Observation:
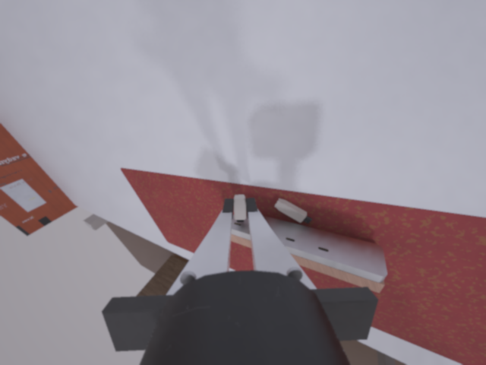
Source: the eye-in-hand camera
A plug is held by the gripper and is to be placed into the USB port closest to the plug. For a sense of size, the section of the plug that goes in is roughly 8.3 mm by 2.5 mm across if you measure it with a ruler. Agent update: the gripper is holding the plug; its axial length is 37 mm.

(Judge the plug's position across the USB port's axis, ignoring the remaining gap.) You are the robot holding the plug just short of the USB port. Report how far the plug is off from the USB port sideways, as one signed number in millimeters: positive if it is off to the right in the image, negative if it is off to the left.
+4 mm

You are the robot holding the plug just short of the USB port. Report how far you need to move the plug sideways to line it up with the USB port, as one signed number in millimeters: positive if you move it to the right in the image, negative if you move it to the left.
-4 mm

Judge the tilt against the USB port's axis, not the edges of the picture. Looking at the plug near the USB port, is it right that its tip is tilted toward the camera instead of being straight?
No

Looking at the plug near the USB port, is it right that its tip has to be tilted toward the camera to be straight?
Yes

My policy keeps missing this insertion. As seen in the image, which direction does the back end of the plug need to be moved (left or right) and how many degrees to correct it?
Left, 6 degrees

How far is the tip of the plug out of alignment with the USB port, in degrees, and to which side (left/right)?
6 degrees, left

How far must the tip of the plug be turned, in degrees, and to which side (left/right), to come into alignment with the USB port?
6 degrees, right
